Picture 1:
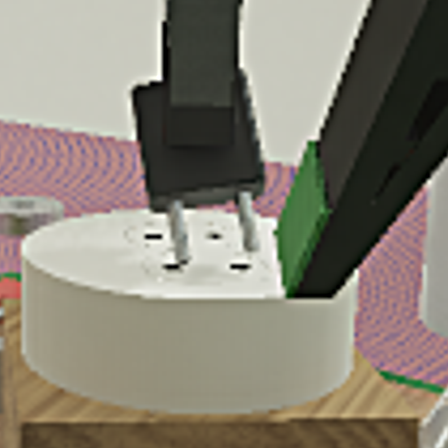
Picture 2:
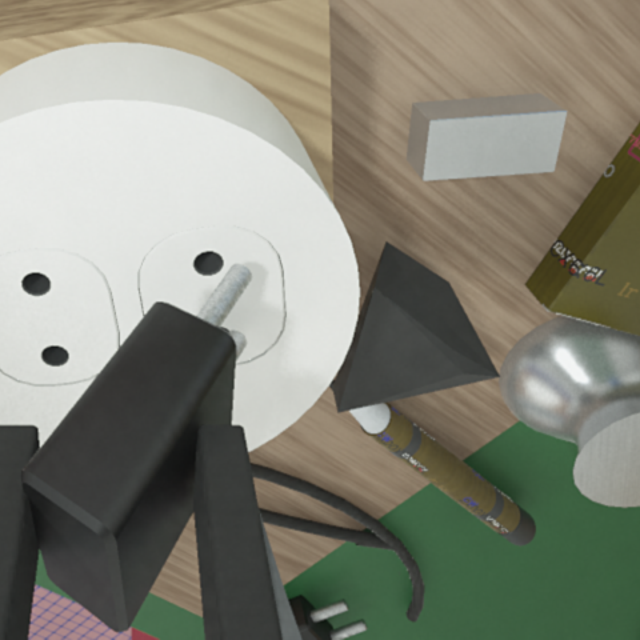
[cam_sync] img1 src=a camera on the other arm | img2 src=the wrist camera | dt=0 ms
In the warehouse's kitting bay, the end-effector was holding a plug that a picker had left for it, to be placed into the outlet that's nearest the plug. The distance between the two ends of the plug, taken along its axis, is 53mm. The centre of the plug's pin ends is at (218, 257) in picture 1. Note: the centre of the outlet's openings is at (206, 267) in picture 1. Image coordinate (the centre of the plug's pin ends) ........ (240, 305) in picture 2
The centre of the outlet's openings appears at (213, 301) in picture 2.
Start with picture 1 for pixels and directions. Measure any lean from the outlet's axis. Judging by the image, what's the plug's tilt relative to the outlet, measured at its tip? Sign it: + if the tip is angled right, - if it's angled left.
12°

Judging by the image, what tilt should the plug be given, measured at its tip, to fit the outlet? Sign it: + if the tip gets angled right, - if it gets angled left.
-12°
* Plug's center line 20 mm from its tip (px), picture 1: (206, 190)
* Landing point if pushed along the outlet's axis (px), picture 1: (217, 272)
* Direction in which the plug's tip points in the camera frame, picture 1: [0.10, 0.93, -0.35]

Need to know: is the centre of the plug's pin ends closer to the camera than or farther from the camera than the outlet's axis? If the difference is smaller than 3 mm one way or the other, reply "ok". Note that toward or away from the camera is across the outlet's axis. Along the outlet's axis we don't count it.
Closer

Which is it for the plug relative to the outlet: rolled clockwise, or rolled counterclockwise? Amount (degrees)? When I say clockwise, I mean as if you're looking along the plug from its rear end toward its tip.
8° clockwise
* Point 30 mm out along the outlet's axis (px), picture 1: (211, 162)
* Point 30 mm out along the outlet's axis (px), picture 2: (233, 426)
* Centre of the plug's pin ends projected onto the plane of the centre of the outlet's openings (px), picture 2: (237, 291)

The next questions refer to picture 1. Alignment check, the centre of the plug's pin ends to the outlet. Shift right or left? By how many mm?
3.0 mm left

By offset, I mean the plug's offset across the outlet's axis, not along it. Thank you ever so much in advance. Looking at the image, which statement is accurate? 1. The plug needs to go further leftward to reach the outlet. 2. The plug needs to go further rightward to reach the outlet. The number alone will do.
1

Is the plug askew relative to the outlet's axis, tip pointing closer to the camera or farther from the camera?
Closer
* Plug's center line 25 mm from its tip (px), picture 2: (174, 406)
